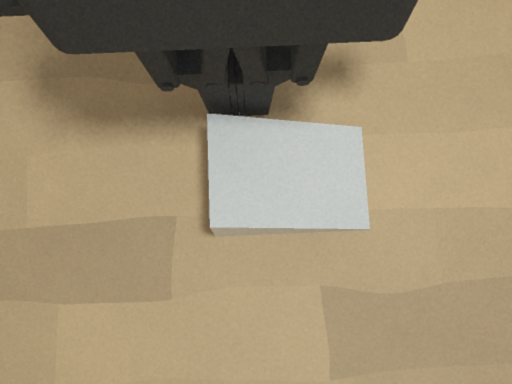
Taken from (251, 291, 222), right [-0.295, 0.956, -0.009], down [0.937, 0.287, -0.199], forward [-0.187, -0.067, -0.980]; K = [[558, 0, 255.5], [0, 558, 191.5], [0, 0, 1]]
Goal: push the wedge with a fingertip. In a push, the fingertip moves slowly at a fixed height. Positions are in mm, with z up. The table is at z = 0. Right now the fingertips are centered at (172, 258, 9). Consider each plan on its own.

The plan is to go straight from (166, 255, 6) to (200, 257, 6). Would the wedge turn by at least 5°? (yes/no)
yes

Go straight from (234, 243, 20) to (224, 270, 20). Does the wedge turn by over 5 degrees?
Yes

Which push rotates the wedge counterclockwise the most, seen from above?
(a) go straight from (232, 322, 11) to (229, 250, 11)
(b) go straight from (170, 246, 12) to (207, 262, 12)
(b)
